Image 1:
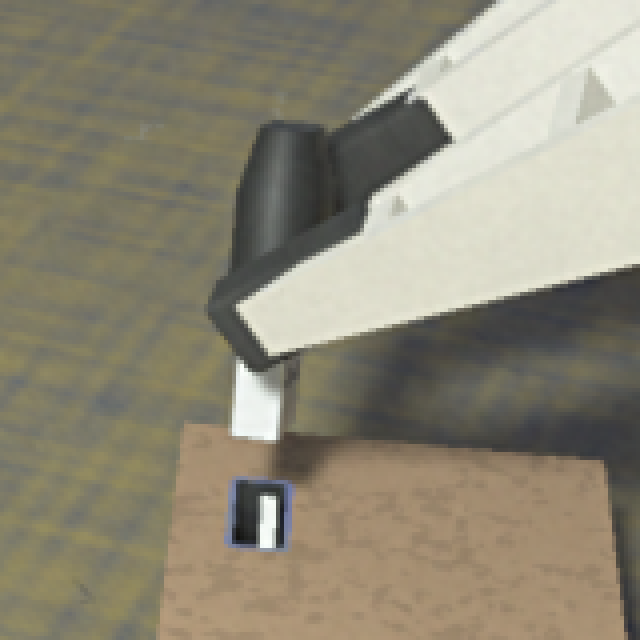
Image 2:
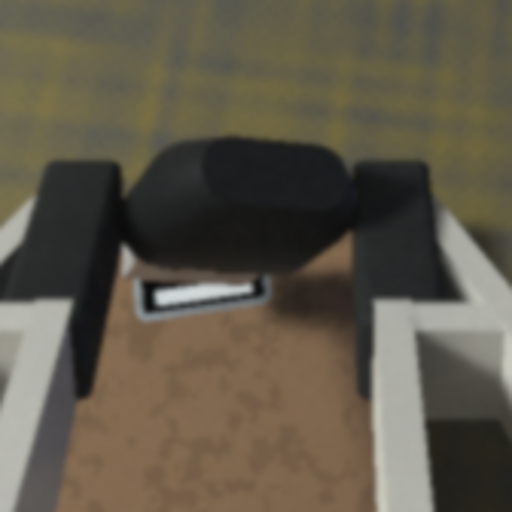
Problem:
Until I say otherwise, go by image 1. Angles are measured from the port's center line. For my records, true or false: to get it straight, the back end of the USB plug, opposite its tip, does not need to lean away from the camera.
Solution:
True

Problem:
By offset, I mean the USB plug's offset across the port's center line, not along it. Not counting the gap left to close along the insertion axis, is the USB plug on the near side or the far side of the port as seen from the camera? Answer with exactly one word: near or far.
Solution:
near
